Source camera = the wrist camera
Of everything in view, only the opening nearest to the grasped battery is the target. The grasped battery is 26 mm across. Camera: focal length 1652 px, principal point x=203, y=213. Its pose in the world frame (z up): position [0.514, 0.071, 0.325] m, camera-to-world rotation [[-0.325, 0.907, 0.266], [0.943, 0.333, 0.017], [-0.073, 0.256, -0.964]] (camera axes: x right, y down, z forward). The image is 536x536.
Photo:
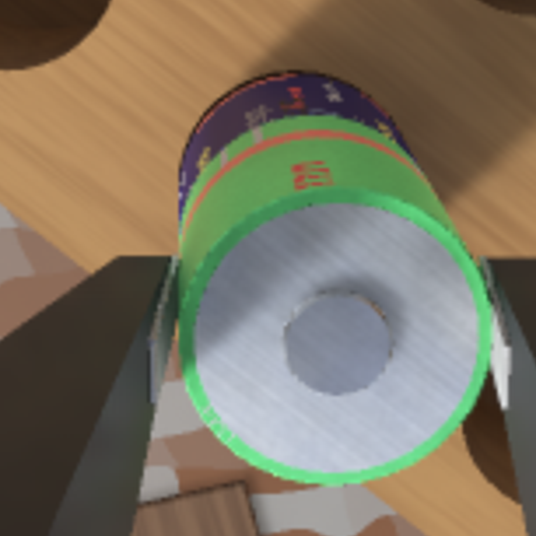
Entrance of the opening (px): x=295, y=187
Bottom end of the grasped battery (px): x=296, y=189
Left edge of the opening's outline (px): x=178, y=184
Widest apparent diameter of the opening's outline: 236 px
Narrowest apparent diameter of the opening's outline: 227 px
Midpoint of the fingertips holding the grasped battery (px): x=328, y=282
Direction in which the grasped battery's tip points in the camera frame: [-0.01, -0.26, 0.96]
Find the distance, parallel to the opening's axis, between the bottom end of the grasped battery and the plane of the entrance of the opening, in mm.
Unclear when looking along the axis: roughly 0 to 9 mm. A look from the side would help.
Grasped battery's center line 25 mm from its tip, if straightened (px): x=291, y=252
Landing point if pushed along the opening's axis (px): x=296, y=186
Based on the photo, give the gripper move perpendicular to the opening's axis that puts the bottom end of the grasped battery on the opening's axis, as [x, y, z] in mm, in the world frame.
[0.0, -0.1, 0.0]
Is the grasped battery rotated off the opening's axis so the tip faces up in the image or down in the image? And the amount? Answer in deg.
0°
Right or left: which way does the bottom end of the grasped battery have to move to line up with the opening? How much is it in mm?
0 mm
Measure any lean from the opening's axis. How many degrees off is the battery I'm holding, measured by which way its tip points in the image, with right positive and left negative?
-5°
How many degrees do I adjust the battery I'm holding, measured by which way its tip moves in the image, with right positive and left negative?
5°
